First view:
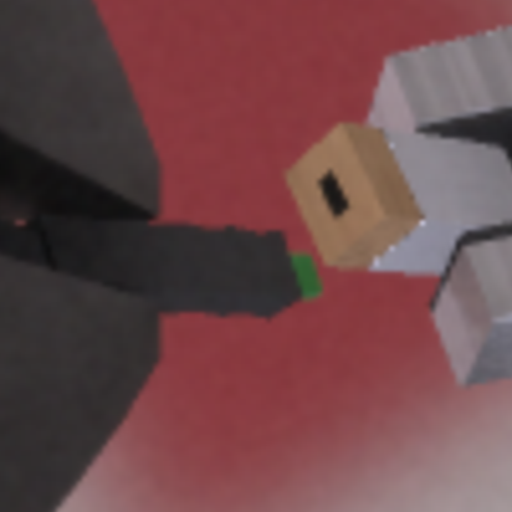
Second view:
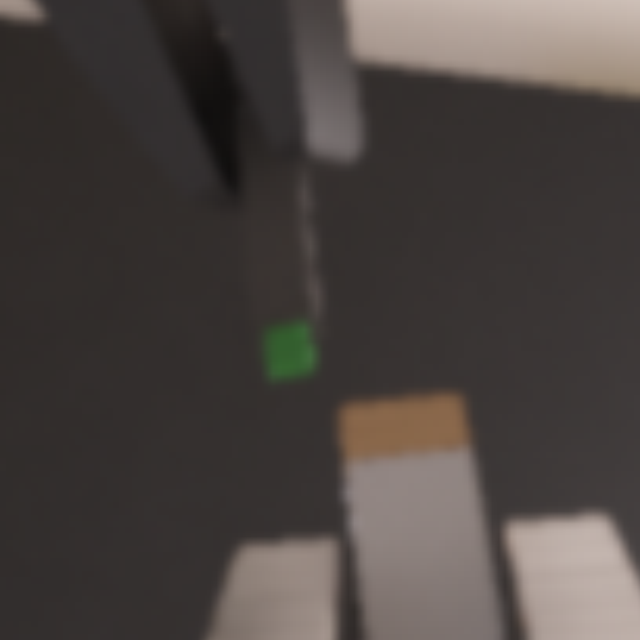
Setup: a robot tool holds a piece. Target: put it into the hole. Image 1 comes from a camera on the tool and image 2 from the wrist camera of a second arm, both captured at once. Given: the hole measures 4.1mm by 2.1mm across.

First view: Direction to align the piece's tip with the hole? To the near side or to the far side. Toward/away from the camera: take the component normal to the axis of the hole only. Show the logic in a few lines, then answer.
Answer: The first view: tip at (311, 277), hole at (333, 194)
The second view: tip at (290, 370), hole at (401, 428)
Let g be the gap along the axis, d the offset away from the first view's camera, and s the offset downward in the first view
s ≈ 7.4 mm
In the first view it looks 1.0 mm out along the axis: 0.66 g + 0.75 d - 0.02 s = 1.0
In the second view it looks 6.5 mm out along the axis: 0.82 g - 0.47 d - 0.32 s = 6.5
Solving: g = 7.8 mm, d = -5.3 mm
So: far side
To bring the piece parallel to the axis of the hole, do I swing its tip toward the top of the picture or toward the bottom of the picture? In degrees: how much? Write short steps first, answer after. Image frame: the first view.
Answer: Tip at (311, 277)
30 mm back along its center line: (43, 259)
If it were straight, that would be at (43, 259)
The difference has a component of 0.0 px toward the bottom of the picture
At about 13.39 px/mm, that's 0.0 / 13.39 = 0.0 mm
Its rear end leans asin(0.0 / 30) = 0° that way
So: 0°
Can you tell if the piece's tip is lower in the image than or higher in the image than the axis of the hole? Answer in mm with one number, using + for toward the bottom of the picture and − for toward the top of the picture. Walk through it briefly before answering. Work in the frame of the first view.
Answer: Tip at (311, 277), hole at (333, 194)
Gap along the axis ≈ 7.8 mm
Pushed straight in, it lands at (370, 281)
Its miss has a component of 83.3 px toward the bottom of the picture
Scale that way ≈ 11.31 px/mm
Offset = 83.3 / 11.31 = 7.4 mm
So: 7.4
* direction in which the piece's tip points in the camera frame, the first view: [0.71, 0.00, 0.71]
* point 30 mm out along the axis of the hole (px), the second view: (365, 181)
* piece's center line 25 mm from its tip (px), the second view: (273, 173)
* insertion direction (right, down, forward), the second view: [0.12, 0.73, -0.67]
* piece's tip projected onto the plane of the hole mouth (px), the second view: (296, 442)
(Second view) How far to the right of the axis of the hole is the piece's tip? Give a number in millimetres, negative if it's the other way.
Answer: -9.1
